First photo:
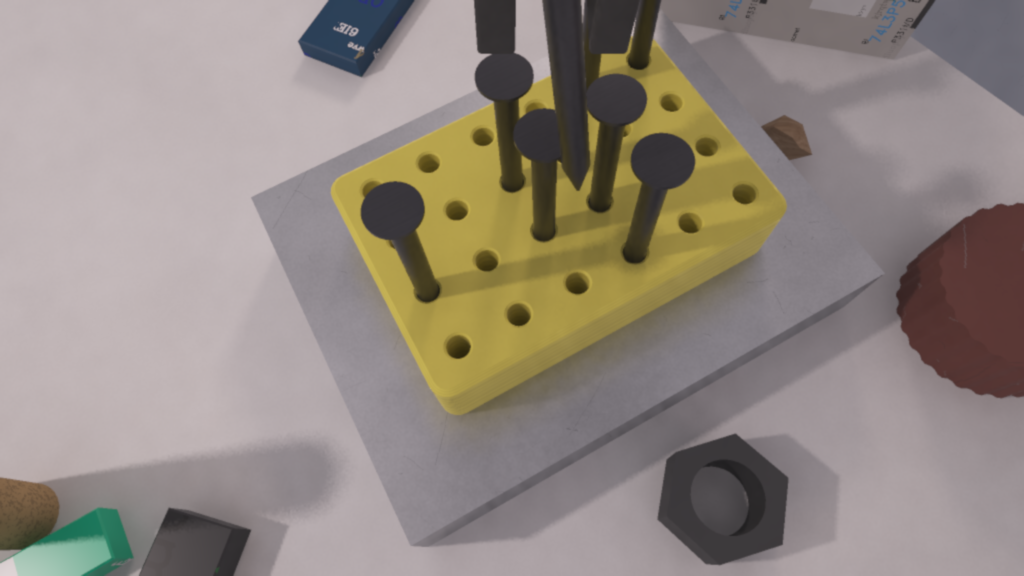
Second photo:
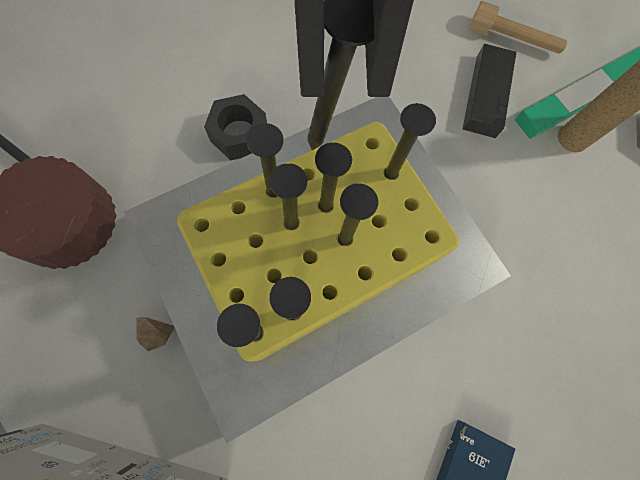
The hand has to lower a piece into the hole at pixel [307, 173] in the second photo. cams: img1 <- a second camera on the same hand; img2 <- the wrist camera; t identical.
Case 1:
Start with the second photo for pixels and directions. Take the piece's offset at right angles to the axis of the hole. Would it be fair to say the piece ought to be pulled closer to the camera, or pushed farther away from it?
pushed

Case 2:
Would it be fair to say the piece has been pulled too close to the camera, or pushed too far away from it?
pulled

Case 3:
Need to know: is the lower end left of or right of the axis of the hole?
Right

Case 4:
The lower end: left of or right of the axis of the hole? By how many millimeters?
Right, 2 mm

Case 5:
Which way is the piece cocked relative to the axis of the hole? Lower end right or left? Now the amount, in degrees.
Left, 5.7°

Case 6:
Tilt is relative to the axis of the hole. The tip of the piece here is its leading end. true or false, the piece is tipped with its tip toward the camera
false

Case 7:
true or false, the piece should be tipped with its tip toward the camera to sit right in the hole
true
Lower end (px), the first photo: [578, 189]
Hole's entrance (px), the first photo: [577, 282]
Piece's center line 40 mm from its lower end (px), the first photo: [565, 46]
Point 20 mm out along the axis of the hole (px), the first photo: [581, 249]
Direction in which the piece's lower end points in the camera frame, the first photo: [0.14, 0.45, 0.88]
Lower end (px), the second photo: [312, 149]
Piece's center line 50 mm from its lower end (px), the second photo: [337, 67]
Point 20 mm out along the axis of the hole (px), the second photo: [308, 152]
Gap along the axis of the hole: 36 mm
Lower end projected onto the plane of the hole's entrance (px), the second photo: [310, 188]
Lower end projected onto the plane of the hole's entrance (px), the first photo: [571, 257]

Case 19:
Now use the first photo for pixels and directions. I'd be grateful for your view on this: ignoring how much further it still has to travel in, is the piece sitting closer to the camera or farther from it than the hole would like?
farther

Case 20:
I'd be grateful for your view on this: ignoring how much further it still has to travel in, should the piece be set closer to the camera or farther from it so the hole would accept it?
closer
